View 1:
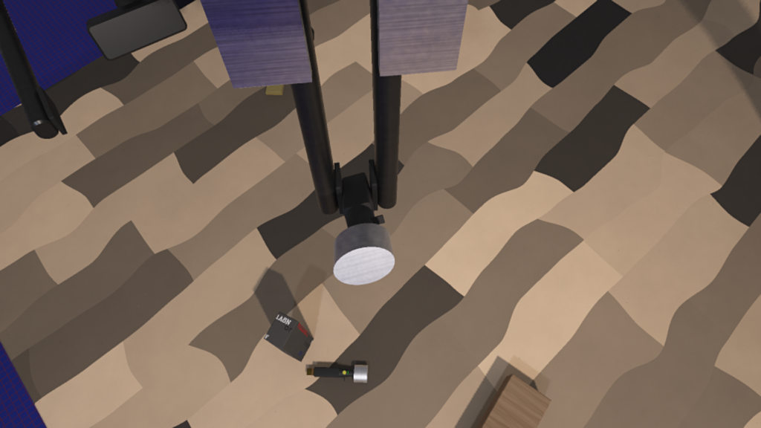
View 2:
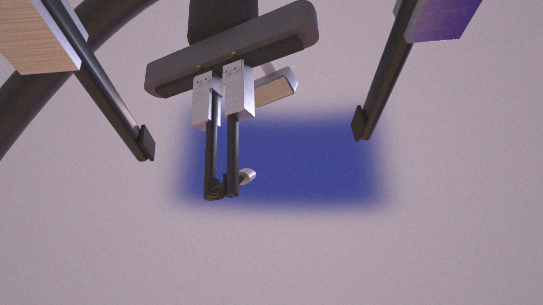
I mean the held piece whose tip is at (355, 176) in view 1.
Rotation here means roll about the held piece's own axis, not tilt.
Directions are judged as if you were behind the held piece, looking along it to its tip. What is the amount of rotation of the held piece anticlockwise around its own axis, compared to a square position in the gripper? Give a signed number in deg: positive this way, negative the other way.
11
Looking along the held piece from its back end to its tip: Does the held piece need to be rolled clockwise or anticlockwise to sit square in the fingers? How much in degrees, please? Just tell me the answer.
11 degrees clockwise
